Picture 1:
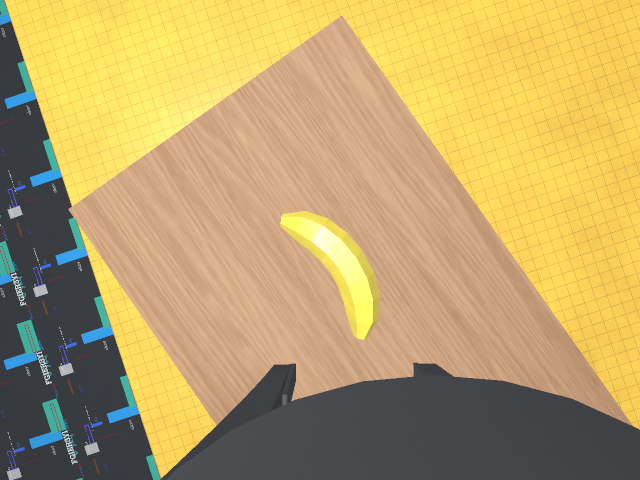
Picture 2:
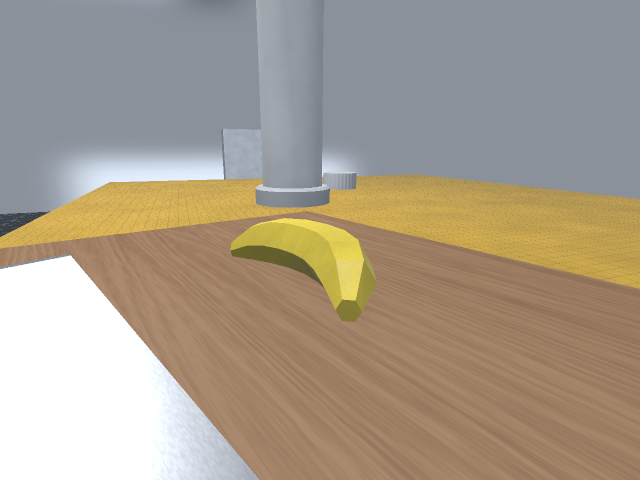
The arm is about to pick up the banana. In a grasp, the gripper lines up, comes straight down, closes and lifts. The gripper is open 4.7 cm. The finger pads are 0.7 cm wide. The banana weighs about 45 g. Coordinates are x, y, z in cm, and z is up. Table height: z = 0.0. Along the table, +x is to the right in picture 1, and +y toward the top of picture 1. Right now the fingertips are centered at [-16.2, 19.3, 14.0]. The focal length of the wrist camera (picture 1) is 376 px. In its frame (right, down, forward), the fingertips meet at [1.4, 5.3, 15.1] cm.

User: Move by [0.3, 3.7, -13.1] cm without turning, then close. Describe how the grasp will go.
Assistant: It's held firmly, and lifts cleanly.

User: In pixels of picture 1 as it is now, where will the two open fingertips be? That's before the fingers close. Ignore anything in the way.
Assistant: [314, 262] and [377, 262]
